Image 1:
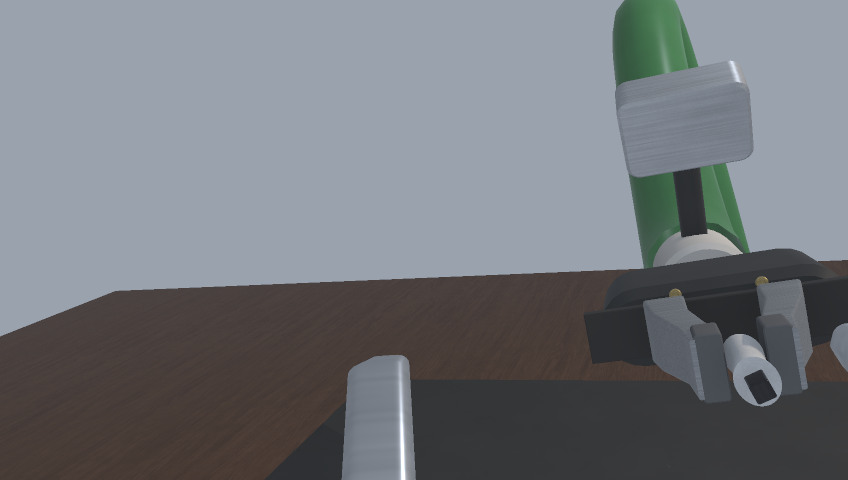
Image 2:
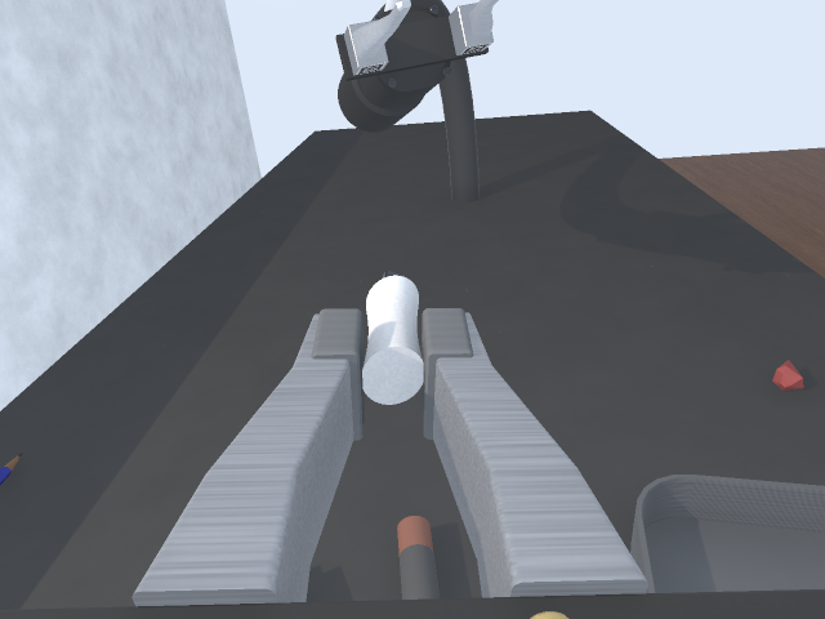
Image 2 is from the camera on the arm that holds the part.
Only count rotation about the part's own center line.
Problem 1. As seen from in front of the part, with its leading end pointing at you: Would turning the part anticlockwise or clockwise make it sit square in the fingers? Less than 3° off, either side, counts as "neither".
Clockwise
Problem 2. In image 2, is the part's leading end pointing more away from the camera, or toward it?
Away
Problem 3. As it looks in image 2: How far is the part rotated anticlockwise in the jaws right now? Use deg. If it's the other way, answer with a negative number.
-19
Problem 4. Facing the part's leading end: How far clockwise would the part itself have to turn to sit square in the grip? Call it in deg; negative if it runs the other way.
19
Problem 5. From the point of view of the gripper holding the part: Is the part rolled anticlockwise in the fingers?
No
